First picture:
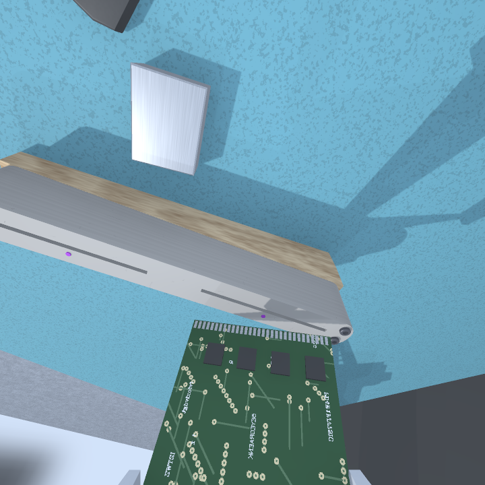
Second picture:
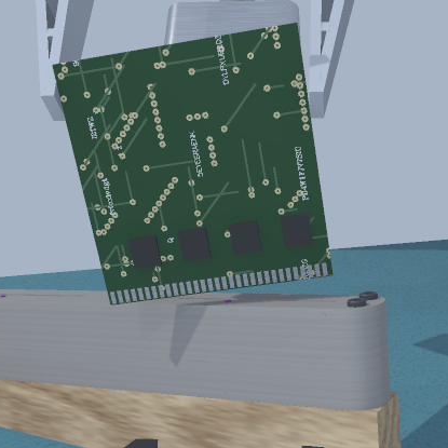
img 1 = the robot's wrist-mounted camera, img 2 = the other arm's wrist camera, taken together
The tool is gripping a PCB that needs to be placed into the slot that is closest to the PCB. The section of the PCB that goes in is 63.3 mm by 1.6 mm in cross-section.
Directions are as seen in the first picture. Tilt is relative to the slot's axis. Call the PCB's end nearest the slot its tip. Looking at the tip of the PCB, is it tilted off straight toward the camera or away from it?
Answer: Toward
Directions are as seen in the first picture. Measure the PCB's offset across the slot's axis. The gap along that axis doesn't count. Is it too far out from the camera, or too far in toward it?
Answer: Too far out from the camera, 7 mm.
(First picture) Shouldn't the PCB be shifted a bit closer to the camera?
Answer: Yes
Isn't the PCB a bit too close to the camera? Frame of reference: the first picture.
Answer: No
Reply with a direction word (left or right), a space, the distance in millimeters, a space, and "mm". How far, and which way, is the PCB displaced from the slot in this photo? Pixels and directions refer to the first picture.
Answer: left 3 mm
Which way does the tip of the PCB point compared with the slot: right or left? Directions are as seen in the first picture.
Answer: Right
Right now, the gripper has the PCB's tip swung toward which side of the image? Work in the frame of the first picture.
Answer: Right
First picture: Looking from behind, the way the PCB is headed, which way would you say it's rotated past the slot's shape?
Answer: Counterclockwise.
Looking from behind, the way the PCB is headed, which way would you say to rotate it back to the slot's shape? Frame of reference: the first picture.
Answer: Clockwise.
